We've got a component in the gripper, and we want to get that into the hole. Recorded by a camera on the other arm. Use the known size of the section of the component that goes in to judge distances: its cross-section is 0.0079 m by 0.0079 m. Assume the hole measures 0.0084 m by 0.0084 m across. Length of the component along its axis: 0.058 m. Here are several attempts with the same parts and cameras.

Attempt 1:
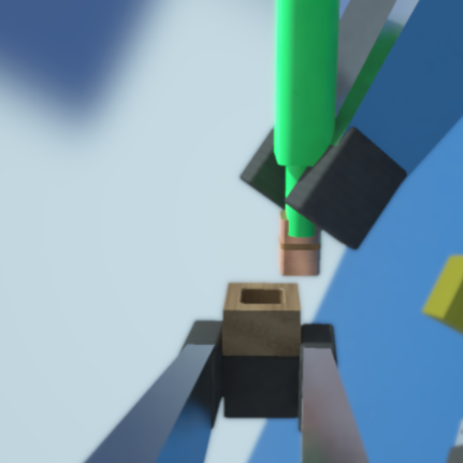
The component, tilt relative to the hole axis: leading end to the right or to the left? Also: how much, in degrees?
0.0°
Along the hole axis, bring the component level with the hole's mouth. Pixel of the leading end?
[298, 294]
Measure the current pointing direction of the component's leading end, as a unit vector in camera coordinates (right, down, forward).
[-0.02, 0.97, 0.25]

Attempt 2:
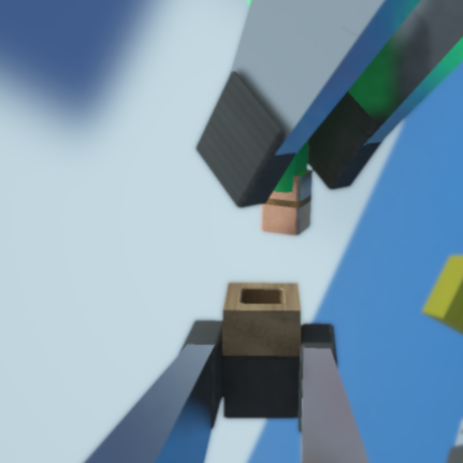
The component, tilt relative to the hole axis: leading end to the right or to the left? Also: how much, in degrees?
Left, 0.4°
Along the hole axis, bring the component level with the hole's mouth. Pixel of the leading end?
[284, 296]
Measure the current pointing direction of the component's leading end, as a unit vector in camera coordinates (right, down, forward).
[-0.03, 0.97, 0.26]

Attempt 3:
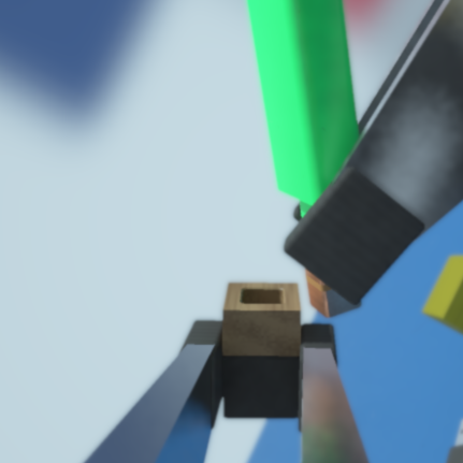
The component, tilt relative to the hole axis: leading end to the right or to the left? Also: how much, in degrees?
Right, 9.9°
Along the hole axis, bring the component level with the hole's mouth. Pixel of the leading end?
[335, 310]
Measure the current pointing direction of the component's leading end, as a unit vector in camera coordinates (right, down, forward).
[0.15, 0.95, 0.29]

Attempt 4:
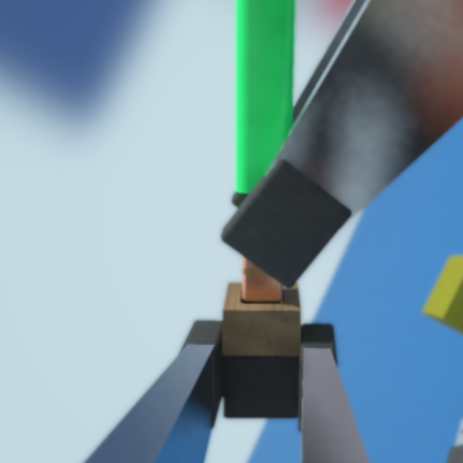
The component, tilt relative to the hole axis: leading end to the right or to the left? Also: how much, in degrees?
0.0°
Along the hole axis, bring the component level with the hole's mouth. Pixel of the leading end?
[262, 295]
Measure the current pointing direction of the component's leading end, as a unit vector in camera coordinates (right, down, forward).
[-0.02, 0.97, 0.25]

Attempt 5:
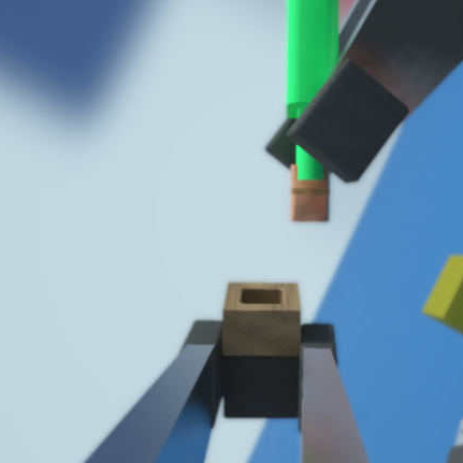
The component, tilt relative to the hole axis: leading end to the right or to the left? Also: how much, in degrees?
Right, 0.7°
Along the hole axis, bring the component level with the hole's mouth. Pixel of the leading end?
[307, 284]
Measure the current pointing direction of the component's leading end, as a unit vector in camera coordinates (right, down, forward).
[-0.01, 1.00, 0.01]

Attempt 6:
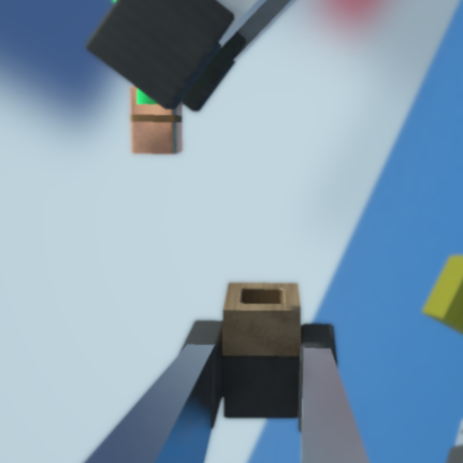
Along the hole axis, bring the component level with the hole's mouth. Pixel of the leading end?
[162, 306]
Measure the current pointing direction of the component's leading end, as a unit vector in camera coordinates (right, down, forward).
[-0.02, 0.99, 0.16]

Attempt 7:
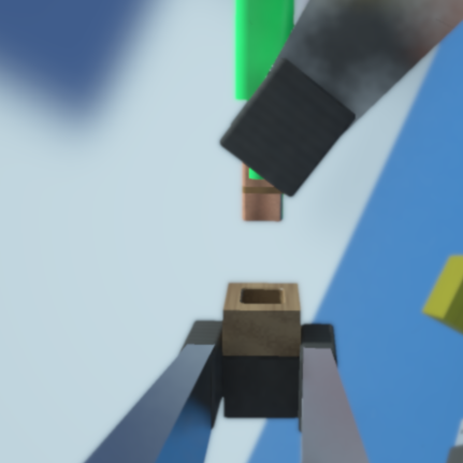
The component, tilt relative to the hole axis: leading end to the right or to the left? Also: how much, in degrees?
Left, 0.1°
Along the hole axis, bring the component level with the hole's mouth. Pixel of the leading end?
[261, 295]
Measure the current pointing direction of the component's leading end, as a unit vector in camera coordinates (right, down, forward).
[-0.03, 0.97, 0.25]

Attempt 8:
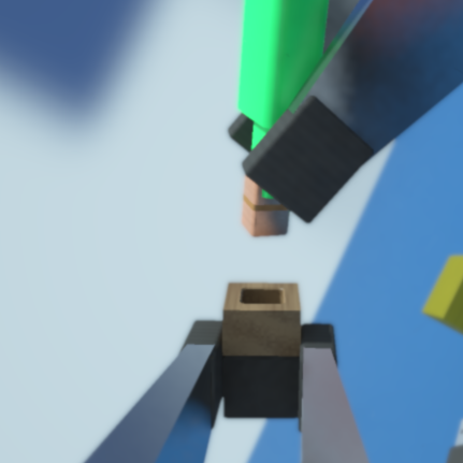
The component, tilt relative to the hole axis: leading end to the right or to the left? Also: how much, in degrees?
Left, 4.1°
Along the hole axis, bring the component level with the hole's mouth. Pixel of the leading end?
[263, 288]
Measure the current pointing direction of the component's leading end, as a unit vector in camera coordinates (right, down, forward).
[-0.10, 0.93, 0.34]
